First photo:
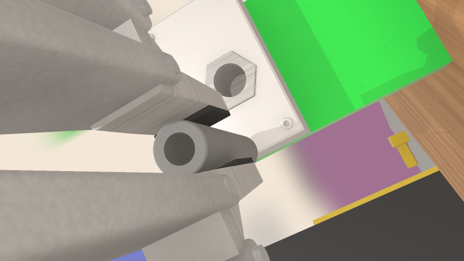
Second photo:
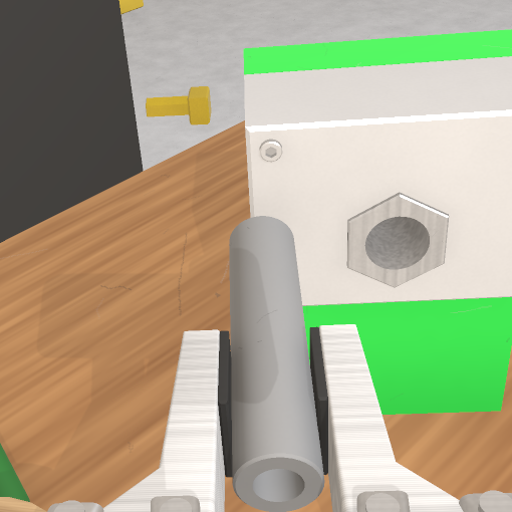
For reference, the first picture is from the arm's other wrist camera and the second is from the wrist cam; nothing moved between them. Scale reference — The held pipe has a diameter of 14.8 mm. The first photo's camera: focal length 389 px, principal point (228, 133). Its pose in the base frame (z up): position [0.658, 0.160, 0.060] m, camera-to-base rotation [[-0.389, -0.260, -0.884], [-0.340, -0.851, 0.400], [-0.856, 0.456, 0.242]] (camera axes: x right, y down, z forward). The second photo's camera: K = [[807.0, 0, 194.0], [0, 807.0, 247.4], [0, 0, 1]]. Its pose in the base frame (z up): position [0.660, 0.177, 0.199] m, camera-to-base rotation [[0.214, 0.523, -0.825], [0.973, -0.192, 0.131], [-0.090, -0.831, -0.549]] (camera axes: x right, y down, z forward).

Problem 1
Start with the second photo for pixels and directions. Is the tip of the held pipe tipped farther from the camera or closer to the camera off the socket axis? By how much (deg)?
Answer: closer, 3 deg
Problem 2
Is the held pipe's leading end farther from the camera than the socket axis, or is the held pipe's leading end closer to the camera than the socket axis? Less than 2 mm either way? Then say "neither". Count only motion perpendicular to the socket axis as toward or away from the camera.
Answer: closer
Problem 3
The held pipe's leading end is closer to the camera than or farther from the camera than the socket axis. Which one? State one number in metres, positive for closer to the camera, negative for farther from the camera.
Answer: 0.0126
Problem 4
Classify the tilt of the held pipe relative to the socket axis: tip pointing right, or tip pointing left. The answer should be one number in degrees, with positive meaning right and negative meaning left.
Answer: 0
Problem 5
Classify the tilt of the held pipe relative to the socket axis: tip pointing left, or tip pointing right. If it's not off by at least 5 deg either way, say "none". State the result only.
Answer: none
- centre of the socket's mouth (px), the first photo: (229, 80)
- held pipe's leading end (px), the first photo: (240, 153)
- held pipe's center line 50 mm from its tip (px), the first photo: (201, 150)
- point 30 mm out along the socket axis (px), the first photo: (206, 66)
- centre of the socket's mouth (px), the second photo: (397, 243)
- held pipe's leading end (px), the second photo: (261, 242)
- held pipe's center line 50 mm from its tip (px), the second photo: (273, 408)
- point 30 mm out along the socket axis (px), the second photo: (421, 323)
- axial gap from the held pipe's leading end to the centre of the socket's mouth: 0.0089 m
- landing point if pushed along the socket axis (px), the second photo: (260, 222)
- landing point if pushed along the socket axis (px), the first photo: (245, 152)
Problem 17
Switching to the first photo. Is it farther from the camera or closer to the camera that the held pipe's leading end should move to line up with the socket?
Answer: farther
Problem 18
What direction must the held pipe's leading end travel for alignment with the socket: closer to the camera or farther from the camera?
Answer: farther
